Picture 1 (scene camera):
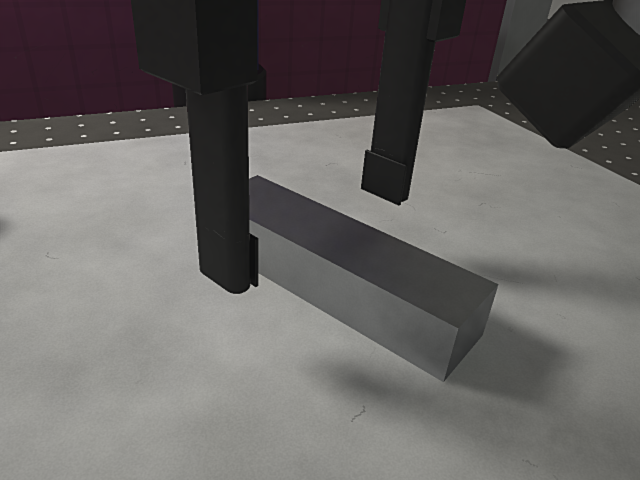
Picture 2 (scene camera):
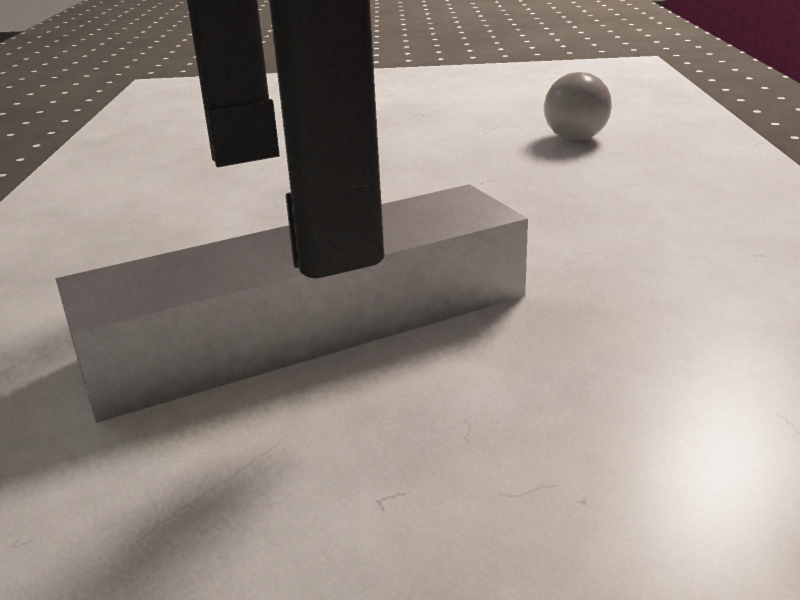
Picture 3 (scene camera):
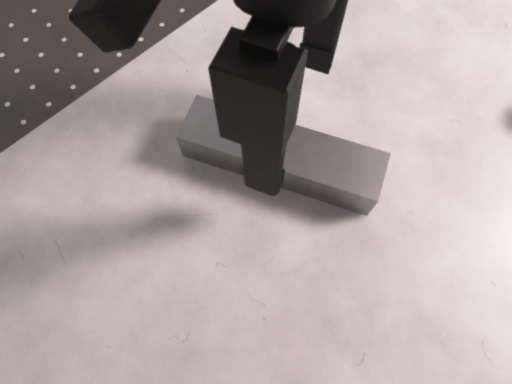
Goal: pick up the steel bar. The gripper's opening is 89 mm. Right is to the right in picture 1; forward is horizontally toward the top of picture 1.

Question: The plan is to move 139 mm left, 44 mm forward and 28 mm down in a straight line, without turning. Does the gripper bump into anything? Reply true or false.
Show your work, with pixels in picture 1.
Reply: Path of the gripper's tip: [317, 230] to [48, 216]
Height above the table: 38 mm to 10 mm
After 51 mm, a finger hits the steel bar at [269, 186].
Answer: true
